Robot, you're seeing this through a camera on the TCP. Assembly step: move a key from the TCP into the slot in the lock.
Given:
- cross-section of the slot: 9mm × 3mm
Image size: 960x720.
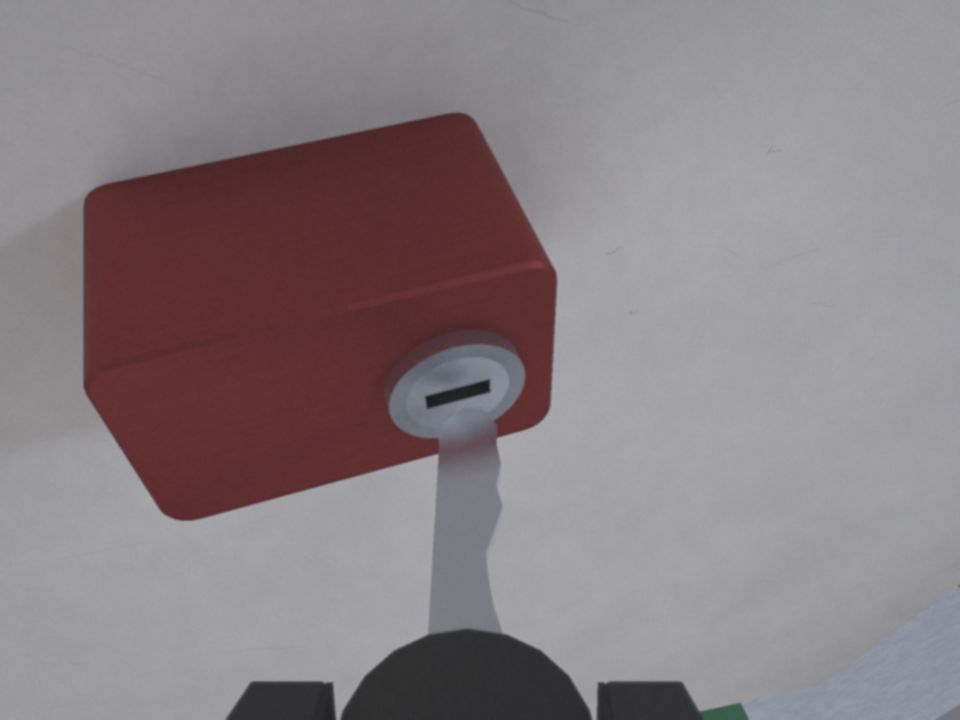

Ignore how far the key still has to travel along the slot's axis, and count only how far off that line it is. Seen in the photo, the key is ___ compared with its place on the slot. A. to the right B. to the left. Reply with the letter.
A
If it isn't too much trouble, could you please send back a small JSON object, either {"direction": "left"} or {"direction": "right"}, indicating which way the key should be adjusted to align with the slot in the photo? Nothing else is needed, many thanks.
{"direction": "left"}
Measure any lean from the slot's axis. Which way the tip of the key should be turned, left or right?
It should be turned to the left.
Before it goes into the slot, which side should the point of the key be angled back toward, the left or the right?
It should be angled back toward the left.
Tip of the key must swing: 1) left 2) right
1
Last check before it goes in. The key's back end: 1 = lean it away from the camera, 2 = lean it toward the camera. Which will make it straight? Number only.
1
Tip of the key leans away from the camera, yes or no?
Yes
